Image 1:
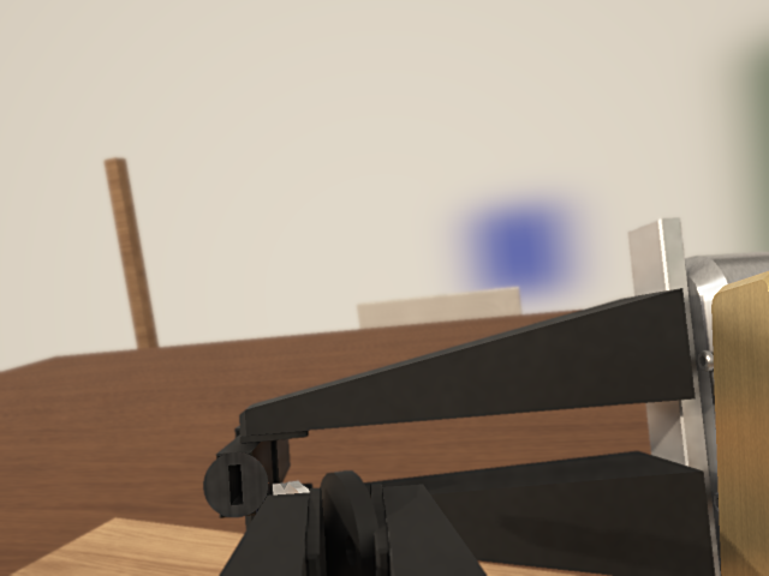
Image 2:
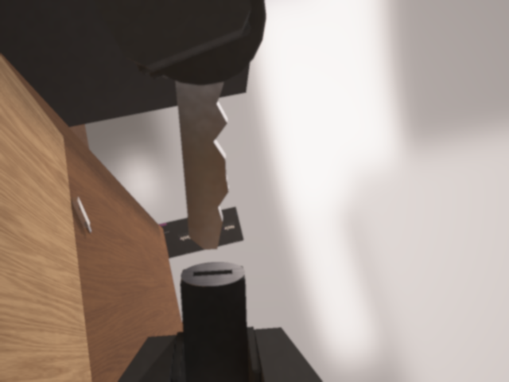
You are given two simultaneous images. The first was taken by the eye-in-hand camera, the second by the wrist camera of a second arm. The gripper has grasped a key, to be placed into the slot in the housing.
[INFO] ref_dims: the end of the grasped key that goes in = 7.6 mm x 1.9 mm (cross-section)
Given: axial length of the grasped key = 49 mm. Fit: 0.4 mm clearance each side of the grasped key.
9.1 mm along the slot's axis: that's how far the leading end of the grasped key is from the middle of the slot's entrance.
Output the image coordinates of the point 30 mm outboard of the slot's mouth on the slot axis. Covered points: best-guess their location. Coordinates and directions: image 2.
(206, 130)
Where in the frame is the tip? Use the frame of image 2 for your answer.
(211, 246)
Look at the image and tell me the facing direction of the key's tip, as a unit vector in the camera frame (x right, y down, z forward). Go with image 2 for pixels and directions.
[-0.01, 0.85, 0.52]
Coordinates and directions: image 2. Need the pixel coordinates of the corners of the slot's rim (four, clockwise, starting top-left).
(193, 272), (232, 269), (232, 274), (192, 276)
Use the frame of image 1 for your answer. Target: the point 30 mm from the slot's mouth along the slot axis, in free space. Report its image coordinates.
(204, 523)
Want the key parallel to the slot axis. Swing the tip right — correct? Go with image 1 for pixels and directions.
yes
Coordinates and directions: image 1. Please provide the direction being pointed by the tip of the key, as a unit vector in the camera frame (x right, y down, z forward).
[-0.39, 0.10, 0.91]
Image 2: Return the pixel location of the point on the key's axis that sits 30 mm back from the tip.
(202, 87)
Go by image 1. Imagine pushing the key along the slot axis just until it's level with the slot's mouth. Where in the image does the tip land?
(282, 480)
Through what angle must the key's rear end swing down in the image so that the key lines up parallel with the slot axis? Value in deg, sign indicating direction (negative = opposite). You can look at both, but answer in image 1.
1
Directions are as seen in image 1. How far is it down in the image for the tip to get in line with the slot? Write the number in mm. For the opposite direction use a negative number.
1
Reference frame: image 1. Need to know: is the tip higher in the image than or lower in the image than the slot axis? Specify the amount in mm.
higher, 1 mm
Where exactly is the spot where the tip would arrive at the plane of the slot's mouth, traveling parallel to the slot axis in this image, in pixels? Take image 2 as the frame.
(213, 292)
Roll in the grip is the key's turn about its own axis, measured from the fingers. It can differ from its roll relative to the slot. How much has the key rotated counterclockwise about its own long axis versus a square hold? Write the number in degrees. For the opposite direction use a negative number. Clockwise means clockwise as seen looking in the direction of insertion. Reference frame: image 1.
0
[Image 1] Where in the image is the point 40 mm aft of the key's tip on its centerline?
(346, 538)
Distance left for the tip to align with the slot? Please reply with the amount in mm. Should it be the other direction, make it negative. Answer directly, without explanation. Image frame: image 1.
10
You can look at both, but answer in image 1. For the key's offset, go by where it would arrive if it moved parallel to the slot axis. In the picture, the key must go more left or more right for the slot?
More left
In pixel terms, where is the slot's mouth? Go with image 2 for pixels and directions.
(212, 273)
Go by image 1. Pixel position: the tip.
(277, 489)
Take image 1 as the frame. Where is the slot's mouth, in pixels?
(235, 484)
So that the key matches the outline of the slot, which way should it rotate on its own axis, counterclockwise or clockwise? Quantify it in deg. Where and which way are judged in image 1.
counterclockwise, 1°
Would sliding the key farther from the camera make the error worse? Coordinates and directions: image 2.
No
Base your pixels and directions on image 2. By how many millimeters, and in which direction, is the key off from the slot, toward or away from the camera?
10 mm toward the camera
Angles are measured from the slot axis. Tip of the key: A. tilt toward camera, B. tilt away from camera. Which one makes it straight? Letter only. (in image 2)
A
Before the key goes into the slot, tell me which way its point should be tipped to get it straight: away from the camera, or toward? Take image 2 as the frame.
Toward
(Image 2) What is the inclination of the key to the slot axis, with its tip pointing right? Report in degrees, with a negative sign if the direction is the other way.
0
